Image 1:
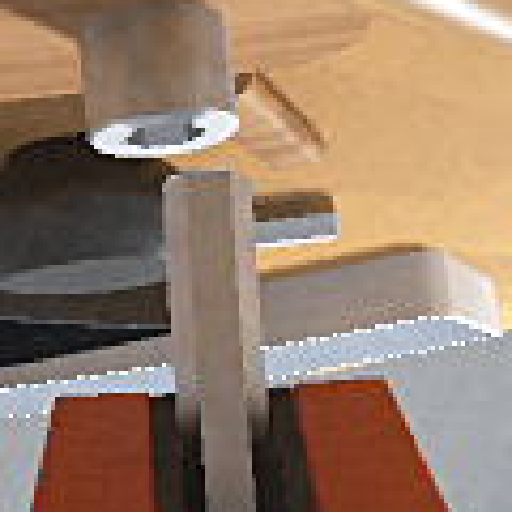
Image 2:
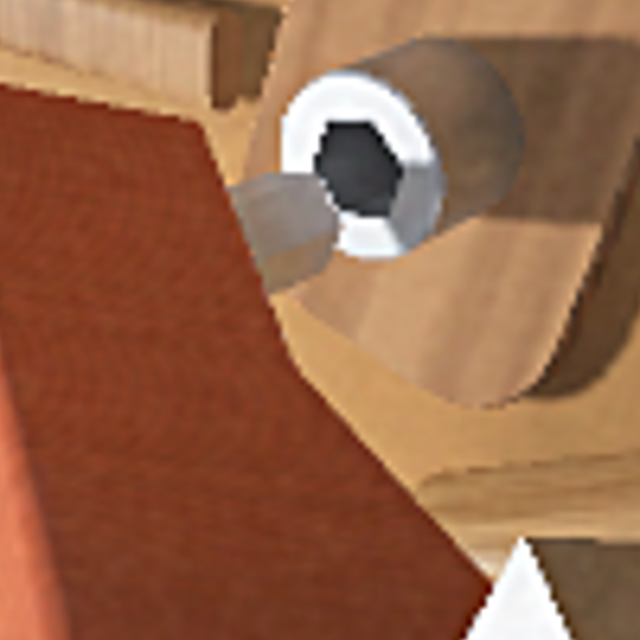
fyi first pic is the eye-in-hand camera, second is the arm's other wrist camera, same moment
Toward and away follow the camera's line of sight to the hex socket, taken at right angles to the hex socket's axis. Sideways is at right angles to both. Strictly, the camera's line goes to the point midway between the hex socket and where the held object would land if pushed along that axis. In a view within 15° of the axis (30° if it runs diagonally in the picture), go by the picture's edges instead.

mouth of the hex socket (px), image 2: (357, 167)
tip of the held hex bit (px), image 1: (206, 176)
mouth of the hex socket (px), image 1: (164, 135)
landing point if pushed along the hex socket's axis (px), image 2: (338, 202)
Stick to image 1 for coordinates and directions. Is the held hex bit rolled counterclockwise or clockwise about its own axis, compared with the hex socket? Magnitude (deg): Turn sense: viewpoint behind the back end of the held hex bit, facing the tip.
clockwise, 2 deg
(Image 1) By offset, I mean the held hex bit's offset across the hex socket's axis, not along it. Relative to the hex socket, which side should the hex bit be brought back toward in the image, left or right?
Left
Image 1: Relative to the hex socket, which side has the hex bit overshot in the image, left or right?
Right
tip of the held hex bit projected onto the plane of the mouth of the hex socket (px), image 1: (200, 133)
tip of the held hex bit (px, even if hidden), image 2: (301, 219)
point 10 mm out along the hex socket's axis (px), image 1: (176, 232)
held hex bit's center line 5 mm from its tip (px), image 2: (260, 236)
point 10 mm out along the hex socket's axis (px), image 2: (273, 206)
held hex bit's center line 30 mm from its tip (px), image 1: (227, 478)
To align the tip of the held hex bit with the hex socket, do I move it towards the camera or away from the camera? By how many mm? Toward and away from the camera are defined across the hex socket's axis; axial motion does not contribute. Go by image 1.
towards, 0.7 mm
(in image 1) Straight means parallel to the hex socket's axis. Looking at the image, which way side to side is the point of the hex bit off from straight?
Right
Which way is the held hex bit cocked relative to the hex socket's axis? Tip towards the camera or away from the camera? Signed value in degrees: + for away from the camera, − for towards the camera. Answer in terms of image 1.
1
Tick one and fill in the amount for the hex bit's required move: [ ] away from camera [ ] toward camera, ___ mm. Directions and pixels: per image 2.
Toward camera, 3.2 mm
